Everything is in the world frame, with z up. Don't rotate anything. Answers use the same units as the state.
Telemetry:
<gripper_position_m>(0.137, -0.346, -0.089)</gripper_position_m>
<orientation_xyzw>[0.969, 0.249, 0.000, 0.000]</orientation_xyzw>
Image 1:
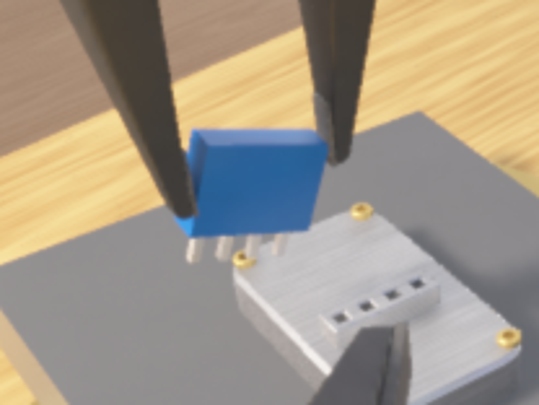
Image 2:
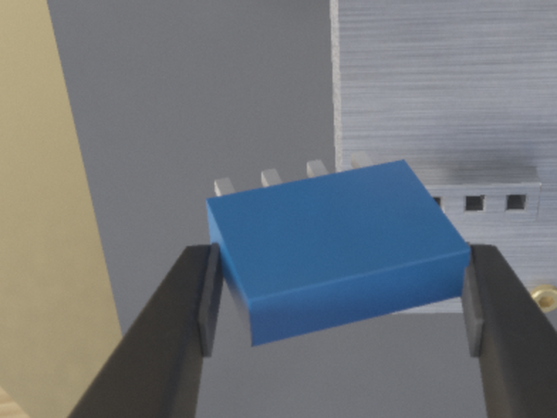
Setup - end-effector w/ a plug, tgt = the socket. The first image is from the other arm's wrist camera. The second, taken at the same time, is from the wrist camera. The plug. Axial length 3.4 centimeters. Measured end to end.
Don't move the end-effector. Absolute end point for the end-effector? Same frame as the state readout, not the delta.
(0.137, -0.346, -0.089)
